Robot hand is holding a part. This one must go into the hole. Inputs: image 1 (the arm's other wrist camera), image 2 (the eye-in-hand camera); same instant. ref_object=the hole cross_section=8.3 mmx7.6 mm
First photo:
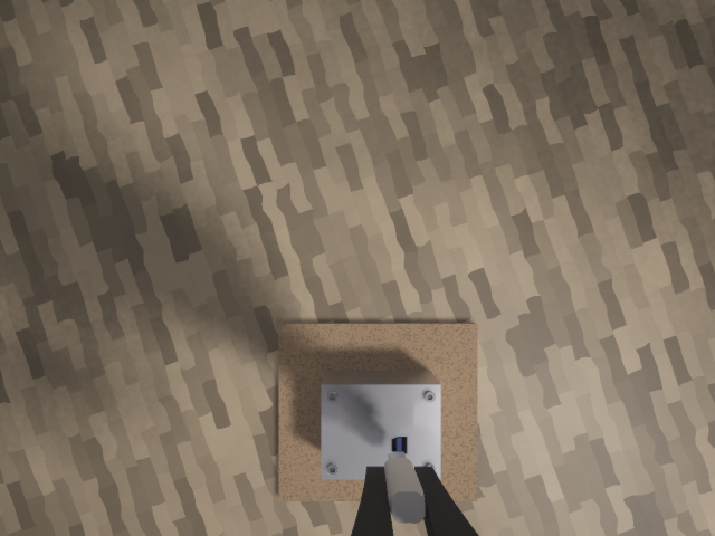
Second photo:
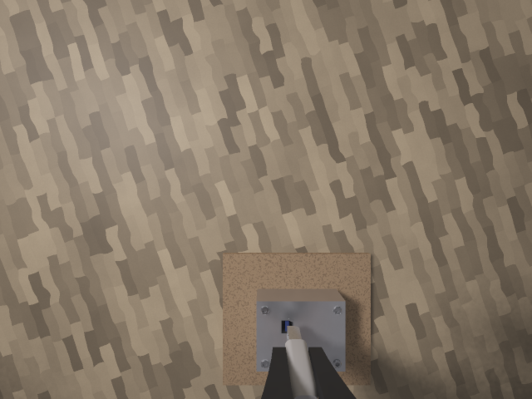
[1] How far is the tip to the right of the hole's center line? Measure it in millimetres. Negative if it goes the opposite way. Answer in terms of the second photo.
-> +3.1

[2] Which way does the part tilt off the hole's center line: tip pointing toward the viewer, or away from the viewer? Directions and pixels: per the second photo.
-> toward

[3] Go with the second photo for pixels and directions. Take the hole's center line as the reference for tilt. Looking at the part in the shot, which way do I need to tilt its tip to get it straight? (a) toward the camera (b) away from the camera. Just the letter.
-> b

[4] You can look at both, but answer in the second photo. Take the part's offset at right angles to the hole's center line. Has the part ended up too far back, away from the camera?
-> No

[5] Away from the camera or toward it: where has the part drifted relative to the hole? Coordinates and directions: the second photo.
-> Toward it
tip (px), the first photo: (396, 461)
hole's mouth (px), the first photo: (399, 445)
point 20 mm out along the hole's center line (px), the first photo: (405, 468)
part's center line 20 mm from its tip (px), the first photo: (400, 478)
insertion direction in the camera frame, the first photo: [0.00, 0.01, 1.00]
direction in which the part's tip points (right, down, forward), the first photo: [0.02, 0.21, 0.98]
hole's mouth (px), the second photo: (287, 326)
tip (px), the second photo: (293, 331)
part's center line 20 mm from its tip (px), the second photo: (297, 357)
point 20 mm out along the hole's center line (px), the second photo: (289, 344)
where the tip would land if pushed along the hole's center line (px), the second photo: (291, 323)
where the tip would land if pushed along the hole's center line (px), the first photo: (393, 449)

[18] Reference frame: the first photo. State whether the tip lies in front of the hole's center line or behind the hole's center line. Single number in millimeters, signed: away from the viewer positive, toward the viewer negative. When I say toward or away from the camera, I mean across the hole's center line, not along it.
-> +1.6

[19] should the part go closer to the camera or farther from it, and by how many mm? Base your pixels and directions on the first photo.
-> closer to the camera, 1.6 mm

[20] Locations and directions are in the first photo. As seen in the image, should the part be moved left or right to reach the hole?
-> Right
